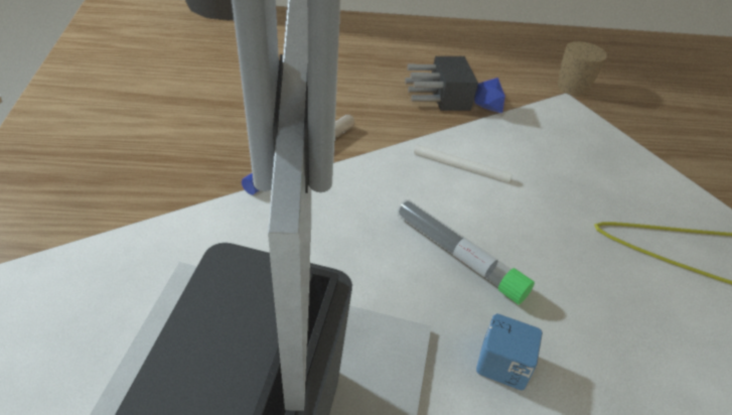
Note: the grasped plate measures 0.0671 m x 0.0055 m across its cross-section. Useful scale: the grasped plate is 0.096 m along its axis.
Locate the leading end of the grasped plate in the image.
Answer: (299, 306)

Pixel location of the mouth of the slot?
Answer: (296, 347)

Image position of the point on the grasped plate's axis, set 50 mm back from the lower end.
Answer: (297, 220)

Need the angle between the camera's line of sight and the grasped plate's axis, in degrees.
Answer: 26 degrees

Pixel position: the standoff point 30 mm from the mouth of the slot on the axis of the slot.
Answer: (300, 292)

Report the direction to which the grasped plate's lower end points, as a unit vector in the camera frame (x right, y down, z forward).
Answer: [-0.01, 0.62, 0.79]

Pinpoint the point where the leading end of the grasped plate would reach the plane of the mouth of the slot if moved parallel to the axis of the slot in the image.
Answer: (296, 347)

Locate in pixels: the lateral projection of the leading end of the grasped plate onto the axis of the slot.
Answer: (299, 306)

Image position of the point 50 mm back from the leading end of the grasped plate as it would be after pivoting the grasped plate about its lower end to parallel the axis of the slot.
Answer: (308, 192)

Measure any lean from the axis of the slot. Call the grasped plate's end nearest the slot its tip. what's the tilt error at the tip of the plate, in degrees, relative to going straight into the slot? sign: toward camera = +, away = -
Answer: -12°

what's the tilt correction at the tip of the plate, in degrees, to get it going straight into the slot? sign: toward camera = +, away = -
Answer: +12°

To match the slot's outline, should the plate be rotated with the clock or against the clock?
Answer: with

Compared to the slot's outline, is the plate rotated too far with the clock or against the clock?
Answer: against

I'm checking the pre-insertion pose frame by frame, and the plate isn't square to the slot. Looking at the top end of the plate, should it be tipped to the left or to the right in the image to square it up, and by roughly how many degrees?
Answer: To the right, about 3°

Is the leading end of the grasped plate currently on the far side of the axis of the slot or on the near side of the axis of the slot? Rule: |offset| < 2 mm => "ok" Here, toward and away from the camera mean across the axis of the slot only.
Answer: ok

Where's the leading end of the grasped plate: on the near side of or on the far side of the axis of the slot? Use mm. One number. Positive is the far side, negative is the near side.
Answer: +0.1

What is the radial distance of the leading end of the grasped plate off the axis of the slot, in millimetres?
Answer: 0.1 mm
